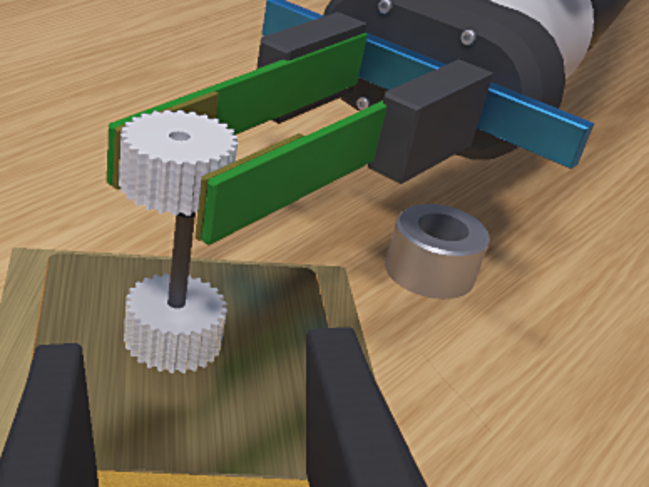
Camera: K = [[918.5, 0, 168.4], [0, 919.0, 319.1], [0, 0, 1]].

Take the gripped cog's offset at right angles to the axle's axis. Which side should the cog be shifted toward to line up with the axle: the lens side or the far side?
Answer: the far side
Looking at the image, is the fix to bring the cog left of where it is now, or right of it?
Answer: The fix is to bring it right.
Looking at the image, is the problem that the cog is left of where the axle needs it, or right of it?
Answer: It's left of it.
